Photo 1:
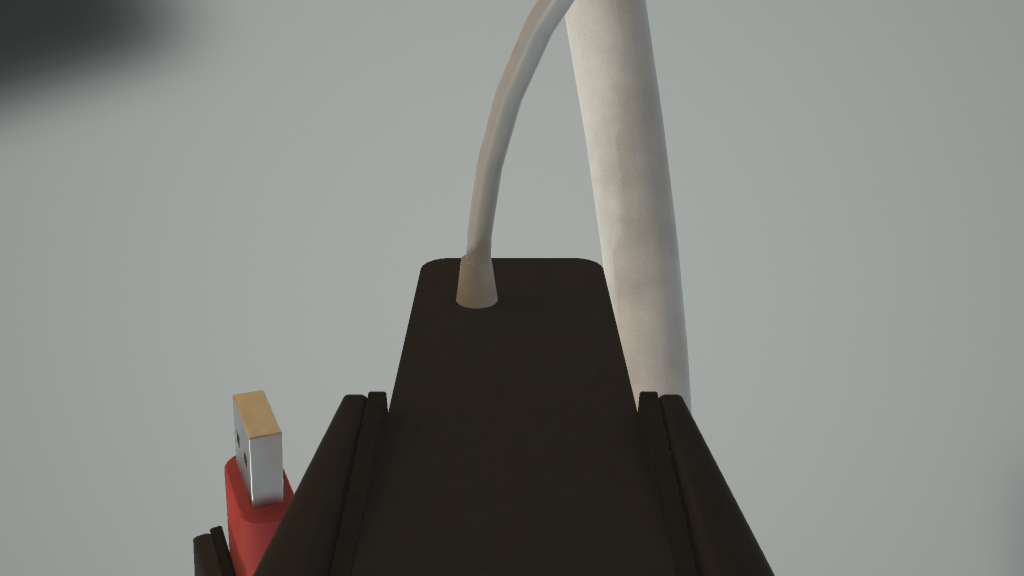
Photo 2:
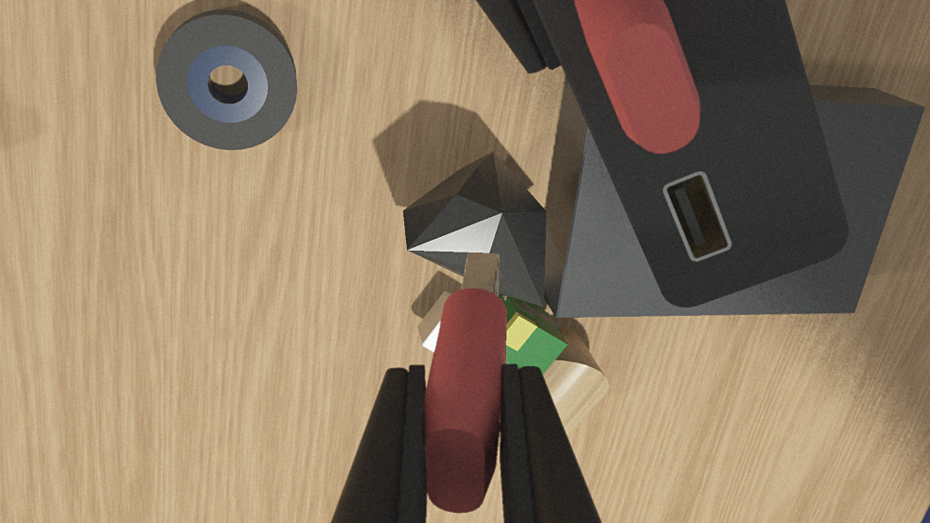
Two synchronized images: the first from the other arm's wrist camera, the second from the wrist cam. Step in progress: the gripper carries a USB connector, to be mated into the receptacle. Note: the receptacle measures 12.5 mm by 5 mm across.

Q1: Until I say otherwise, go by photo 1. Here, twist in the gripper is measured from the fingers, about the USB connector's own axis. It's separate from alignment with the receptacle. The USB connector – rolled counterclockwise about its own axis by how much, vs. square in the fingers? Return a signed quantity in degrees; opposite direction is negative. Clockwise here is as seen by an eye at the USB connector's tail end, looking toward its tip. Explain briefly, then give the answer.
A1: Across its tip, its midline runs from (240, 415) to (272, 409)
Square in the fingers, that would run from (240, 415) to (272, 409)
So it's rolled about 0°
So: 0

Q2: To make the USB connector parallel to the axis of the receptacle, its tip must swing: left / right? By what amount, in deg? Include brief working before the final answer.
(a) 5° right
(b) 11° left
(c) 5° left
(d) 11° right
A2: Tip at (256, 412)
20 mm back along its center line: (261, 525)
If it were straight, that would be at (272, 525)
The difference has a component of 11.1 px left
At about 6.87 px/mm, that's 11.1 / 6.87 = 1.6 mm
Its tail end leans asin(1.6 / 20) = 5° that way, so its tip points right
So: c

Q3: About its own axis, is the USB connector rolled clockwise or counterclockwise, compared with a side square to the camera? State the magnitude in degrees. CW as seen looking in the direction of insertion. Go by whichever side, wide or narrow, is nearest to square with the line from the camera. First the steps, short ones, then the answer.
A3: Across its tip, its midline runs from (240, 415) to (272, 409)
Square to the camera, that would run from (239, 413) to (272, 411)
So it's rolled about 10° clockwise
So: 10° clockwise

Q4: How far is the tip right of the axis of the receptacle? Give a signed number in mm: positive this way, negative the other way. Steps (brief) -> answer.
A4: Tip at (256, 412), receptacle at (478, 399)
Gap along the axis ≈ 0.5 mm
Pushed straight in, it lands at (255, 409)
Its miss has a component of 222.9 px left
Scale that way ≈ 7.13 px/mm
Offset = 222.9 / 7.13 = 31.3 mm
So: -31.3

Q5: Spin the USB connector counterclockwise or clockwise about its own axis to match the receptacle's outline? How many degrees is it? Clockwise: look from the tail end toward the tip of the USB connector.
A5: 26° counterclockwise
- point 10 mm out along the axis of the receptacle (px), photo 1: (479, 457)
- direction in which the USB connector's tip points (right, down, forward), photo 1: [0.08, -0.90, -0.42]
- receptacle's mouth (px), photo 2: (697, 217)
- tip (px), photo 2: (483, 286)
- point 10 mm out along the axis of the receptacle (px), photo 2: (714, 256)
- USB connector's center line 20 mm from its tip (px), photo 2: (469, 379)
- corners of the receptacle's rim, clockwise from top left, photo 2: (665, 187), (701, 173), (728, 246), (694, 259)
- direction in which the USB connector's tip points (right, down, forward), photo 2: [0.11, -0.56, 0.82]
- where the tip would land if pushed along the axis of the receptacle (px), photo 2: (483, 284)
